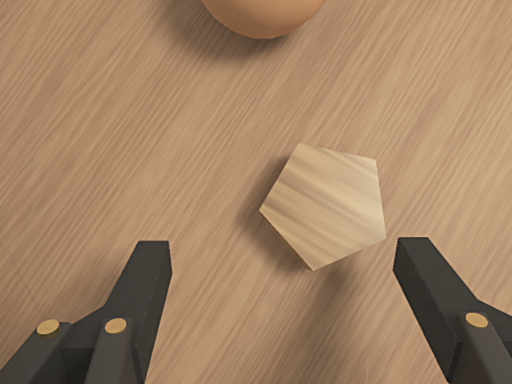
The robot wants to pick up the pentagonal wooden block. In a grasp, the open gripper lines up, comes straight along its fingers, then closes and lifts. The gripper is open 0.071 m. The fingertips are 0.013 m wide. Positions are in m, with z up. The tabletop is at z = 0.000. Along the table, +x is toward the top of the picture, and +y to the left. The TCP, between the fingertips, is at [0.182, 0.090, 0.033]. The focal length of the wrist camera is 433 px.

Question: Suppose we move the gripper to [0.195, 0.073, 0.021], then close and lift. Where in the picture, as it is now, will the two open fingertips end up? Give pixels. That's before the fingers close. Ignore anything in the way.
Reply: [228, 221] and [430, 218]

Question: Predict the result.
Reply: It slips out of the fingers as they lift.

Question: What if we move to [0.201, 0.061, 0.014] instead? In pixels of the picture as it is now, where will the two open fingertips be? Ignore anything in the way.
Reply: [262, 204] and [455, 201]
